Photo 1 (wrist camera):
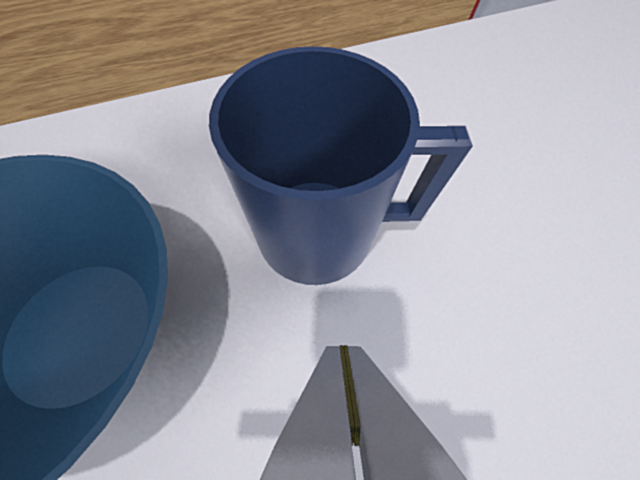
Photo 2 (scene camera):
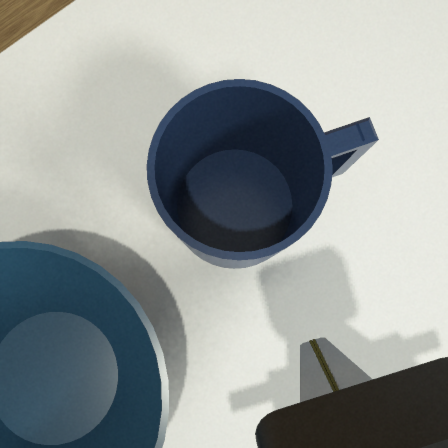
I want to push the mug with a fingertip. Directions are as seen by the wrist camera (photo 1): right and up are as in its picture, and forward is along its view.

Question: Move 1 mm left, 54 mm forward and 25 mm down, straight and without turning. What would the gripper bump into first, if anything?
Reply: Nothing
